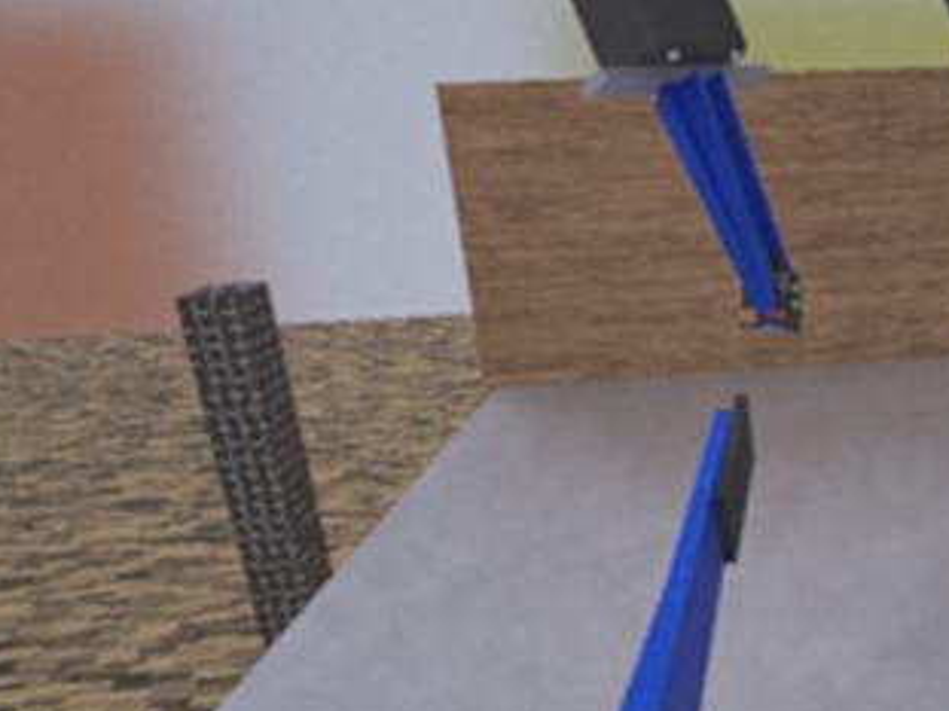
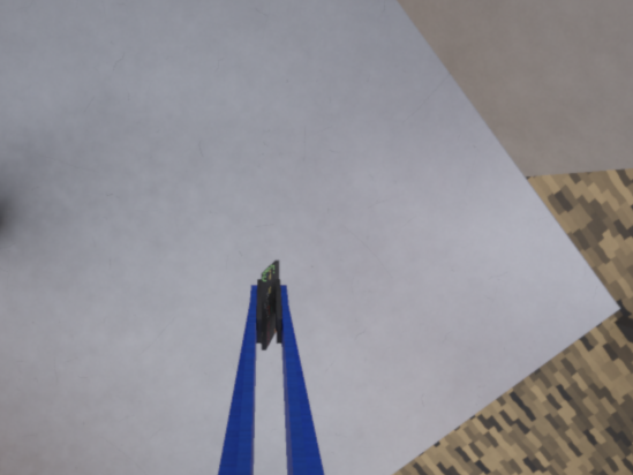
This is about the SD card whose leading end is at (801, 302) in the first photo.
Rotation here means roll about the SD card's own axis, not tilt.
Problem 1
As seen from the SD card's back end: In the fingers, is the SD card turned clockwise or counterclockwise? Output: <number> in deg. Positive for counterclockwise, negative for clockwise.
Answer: 14
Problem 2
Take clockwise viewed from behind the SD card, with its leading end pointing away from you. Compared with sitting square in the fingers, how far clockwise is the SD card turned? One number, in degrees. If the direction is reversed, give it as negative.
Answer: -14
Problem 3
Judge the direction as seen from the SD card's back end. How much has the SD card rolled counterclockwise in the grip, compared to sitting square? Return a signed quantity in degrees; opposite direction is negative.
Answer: 14
